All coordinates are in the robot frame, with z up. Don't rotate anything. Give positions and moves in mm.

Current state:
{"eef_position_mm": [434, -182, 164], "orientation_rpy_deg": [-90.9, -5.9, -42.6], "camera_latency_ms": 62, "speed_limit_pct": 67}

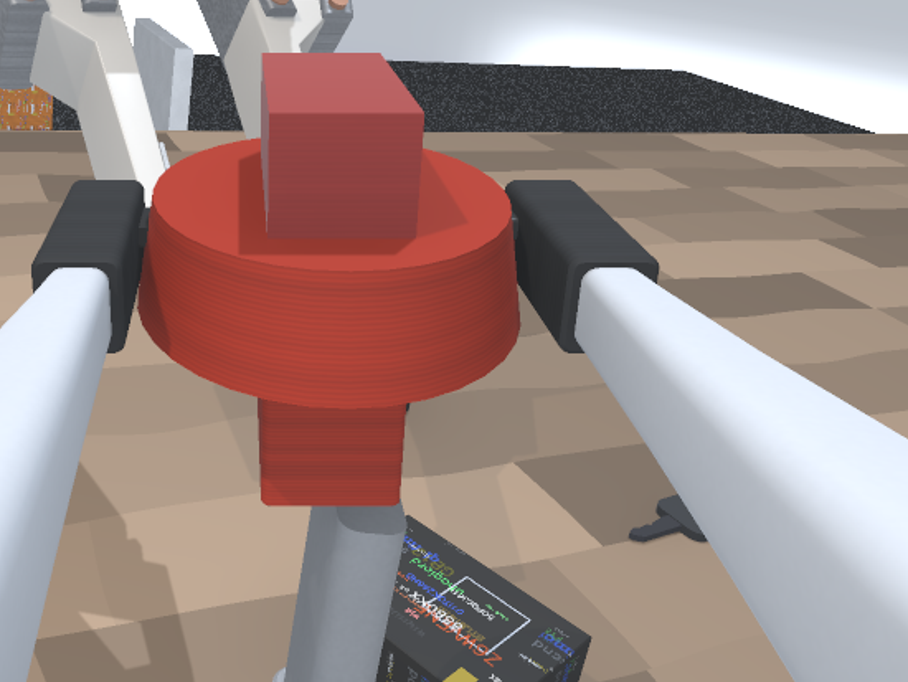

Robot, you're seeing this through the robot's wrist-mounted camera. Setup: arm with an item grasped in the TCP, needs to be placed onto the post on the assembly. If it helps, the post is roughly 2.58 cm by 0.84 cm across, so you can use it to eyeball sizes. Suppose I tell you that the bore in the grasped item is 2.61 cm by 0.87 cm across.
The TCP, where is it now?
[434, -182, 164]
